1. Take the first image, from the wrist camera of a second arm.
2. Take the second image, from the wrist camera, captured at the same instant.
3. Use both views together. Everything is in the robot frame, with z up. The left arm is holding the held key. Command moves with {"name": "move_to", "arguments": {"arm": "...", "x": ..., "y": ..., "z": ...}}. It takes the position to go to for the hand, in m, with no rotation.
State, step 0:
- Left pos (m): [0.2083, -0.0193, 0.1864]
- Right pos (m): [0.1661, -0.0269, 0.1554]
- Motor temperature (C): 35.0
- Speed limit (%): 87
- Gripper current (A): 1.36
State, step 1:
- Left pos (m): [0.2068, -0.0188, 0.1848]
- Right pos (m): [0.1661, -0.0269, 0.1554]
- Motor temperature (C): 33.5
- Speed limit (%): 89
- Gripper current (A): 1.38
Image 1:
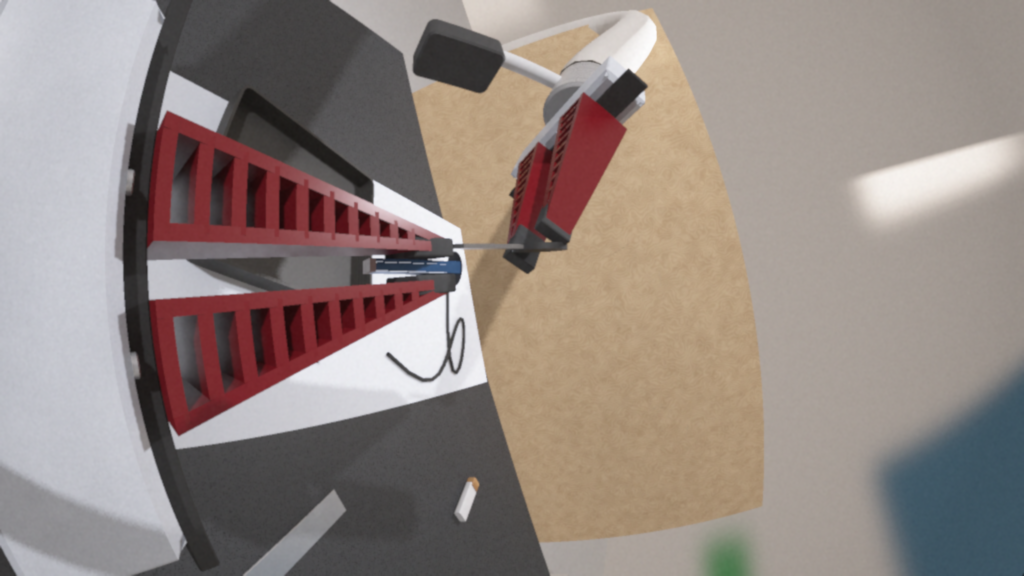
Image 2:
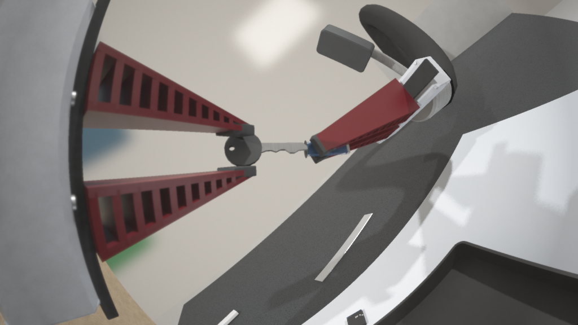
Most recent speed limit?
89%
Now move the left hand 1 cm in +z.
{"name": "move_to", "arguments": {"arm": "left", "x": 0.2068, "y": -0.0188, "z": 0.1948}}
